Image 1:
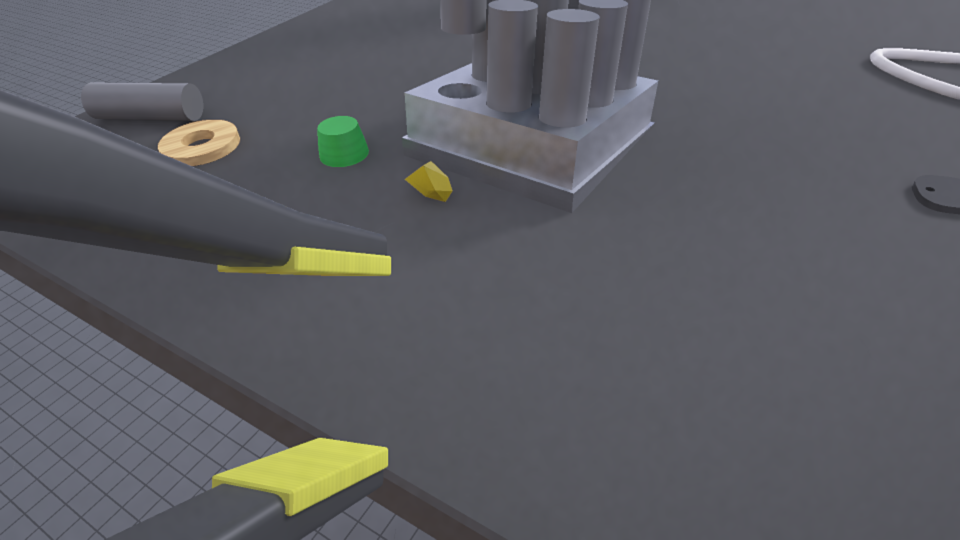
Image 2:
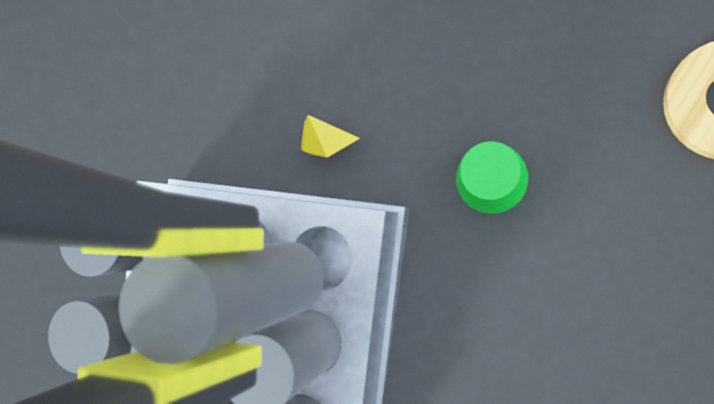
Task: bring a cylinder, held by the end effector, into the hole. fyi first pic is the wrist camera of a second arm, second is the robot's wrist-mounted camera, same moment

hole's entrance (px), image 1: (459, 90)
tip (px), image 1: (463, 28)
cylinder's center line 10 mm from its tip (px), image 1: (463, 6)
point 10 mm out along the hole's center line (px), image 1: (459, 71)
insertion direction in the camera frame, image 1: [-0.01, 0.80, 0.60]
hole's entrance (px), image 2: (320, 258)
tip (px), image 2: (289, 277)
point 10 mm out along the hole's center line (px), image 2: (311, 260)
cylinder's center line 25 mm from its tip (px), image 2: (255, 286)
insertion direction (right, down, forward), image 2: [0.26, 0.03, 0.96]
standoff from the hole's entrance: 30.4 mm
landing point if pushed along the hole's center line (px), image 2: (320, 269)
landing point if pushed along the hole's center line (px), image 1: (463, 88)
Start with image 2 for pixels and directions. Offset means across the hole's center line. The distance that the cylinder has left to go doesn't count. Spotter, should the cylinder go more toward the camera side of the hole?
Yes
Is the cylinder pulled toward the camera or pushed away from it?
pushed
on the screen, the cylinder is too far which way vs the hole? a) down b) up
a
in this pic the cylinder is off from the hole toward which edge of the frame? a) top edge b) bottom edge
b
